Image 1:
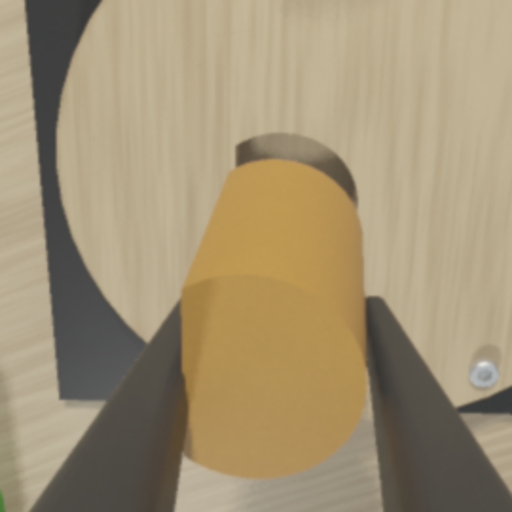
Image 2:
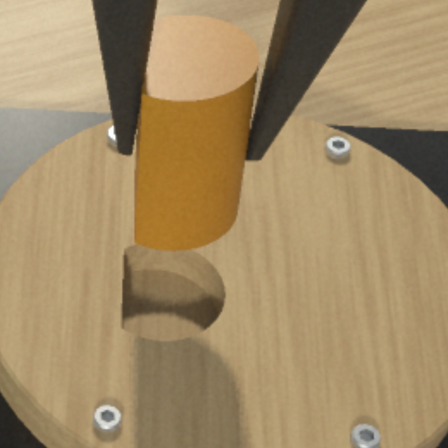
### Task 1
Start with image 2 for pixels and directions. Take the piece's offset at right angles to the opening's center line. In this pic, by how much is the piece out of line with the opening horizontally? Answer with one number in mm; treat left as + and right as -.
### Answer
+1 mm
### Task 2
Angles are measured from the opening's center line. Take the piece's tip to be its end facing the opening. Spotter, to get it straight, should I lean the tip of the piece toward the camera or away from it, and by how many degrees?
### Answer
Away from the camera, 5°
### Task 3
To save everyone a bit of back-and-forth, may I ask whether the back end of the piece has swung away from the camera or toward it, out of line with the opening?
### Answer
Away
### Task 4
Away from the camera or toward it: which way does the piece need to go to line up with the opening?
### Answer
toward
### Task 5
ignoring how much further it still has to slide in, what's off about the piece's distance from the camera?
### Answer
it's too far
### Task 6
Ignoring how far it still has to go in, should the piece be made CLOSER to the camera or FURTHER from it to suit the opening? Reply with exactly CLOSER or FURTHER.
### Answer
CLOSER
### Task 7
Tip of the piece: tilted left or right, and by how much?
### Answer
Right by 5°
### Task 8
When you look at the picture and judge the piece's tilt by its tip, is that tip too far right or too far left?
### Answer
The tip is too far right.
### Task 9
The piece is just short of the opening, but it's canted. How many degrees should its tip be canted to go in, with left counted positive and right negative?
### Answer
+5°
